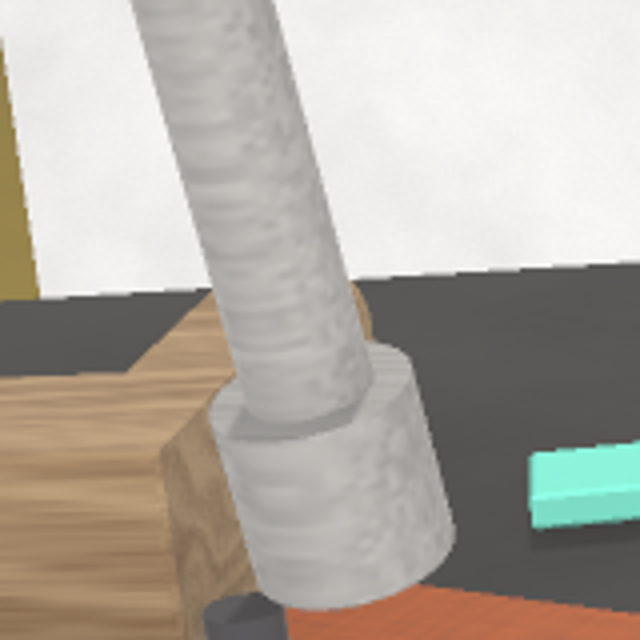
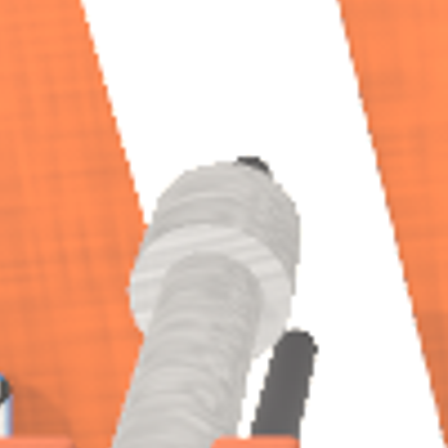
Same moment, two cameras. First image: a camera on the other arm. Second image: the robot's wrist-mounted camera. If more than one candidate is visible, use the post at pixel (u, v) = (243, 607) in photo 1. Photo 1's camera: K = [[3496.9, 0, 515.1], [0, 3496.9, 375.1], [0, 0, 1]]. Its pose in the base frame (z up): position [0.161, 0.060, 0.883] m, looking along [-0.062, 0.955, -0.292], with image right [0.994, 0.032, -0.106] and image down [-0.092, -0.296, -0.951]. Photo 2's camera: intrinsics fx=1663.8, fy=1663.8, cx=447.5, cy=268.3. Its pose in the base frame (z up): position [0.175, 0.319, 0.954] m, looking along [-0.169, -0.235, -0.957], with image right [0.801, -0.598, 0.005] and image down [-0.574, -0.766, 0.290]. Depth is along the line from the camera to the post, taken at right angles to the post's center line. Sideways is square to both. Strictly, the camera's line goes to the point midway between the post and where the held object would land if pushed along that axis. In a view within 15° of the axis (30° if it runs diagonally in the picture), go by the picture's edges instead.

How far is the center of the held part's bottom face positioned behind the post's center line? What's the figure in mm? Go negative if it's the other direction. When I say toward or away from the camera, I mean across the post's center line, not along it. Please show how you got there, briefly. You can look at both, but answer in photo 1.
Photo 1: leading end at (356, 558), post at (243, 607)
Photo 2: leading end at (227, 229), post at (191, 304)
Let g be the gap along the axis, d the offset away from photo 1's camera, and s the offset to the right in photo 1
s ≈ 8.5 mm
In photo 1 it looks 2.3 mm out along the axis: 0.94 g + 0.34 d - 0.01 s = 2.3
In photo 2 it looks 0.1 mm across the axis (right is positive): -0.94 d + 0.34 s = 0.1
Solving: g = 1.5 mm, d = 3.0 mm
Answer: 3.0
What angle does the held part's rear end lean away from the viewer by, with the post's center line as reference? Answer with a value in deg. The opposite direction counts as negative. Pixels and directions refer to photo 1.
-8
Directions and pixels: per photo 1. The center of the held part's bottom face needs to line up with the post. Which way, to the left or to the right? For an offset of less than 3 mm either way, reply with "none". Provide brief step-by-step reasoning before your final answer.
Leading end at (356, 558), post at (243, 607)
Gap along the axis ≈ 1.5 mm
Pushed straight on, it lands at (359, 577)
Its miss has a component of 119.2 px to the right
Scale that way ≈ 13.97 px/mm
Offset = 119.2 / 13.97 = 8.5 mm
Answer: Left
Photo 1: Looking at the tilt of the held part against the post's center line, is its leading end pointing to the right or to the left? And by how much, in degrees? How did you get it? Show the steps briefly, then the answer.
Leading end at (356, 558)
30 mm back along its center line: (252, 183)
If it were straight, that would be at (305, 155)
The difference has a component of 56.2 px to the left
At about 14.51 px/mm, that's 56.2 / 14.51 = 3.9 mm
Its rear end leans asin(3.9 / 30) = 7° that way, so its leading end points to the right
Answer: 7° right
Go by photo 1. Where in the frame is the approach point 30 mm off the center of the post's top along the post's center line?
(186, 201)
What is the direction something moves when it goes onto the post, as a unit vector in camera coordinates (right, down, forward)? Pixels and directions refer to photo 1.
[0.11, 0.95, 0.29]
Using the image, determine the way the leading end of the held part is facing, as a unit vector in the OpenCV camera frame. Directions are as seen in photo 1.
[0.22, 0.88, 0.43]
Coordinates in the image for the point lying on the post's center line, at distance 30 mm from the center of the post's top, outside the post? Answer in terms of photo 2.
(140, 417)
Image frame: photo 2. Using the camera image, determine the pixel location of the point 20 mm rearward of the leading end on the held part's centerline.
(202, 332)
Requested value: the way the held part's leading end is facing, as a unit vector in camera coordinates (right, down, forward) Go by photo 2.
[-0.01, -0.47, 0.89]
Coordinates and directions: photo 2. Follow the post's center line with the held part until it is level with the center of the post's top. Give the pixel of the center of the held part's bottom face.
(229, 225)
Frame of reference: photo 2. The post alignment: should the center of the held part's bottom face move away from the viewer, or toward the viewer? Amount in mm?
9.0 mm away
